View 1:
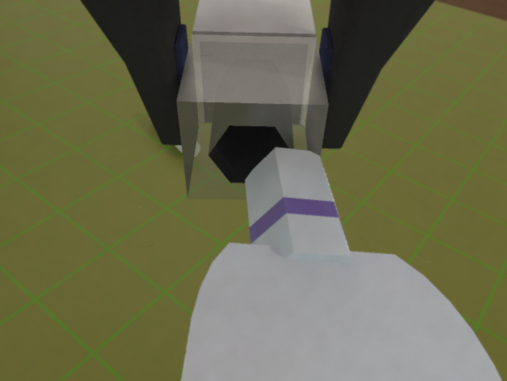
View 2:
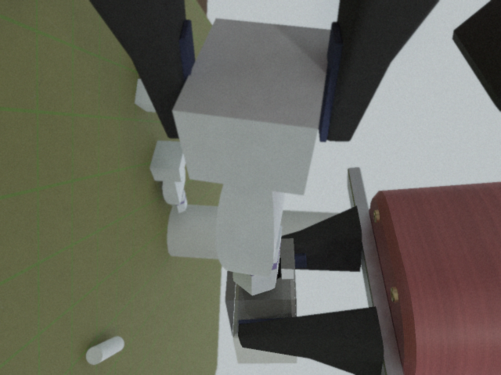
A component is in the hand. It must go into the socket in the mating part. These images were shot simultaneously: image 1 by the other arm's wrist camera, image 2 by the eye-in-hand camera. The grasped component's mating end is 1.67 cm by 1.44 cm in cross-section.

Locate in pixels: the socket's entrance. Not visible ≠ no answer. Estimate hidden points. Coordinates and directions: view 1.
[251, 156]
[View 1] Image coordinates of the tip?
[286, 172]
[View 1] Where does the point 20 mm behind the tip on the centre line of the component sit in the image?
[301, 249]
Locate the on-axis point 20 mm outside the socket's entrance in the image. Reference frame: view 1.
[249, 234]
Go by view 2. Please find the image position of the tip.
[256, 278]
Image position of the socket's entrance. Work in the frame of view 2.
[261, 267]
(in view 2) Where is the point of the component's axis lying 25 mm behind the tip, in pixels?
[256, 238]
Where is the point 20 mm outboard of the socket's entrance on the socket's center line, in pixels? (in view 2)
[257, 232]
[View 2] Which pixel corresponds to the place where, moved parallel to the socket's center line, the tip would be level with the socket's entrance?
[256, 283]
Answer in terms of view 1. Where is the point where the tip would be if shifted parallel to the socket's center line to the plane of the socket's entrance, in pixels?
[285, 162]
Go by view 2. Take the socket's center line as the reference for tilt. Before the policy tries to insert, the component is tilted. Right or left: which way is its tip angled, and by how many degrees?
Left, 4 degrees
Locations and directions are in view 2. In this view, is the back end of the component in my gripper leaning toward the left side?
No
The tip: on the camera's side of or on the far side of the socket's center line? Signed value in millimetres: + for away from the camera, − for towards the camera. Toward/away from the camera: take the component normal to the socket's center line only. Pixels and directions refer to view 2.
-6.6
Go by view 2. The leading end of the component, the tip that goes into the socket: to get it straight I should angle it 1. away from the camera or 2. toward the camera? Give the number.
2
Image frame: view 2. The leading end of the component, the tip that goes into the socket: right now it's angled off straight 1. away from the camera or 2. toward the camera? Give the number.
1
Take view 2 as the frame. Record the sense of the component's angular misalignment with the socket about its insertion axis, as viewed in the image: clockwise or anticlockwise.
clockwise
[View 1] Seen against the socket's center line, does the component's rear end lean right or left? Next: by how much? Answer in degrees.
5° right
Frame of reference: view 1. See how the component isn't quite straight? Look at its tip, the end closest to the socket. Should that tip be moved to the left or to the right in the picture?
Right
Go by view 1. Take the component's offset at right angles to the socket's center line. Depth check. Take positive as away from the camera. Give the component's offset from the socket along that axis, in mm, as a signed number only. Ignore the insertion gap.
+1.9
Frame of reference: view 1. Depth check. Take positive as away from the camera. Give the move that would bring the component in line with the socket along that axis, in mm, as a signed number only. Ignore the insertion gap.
-1.9
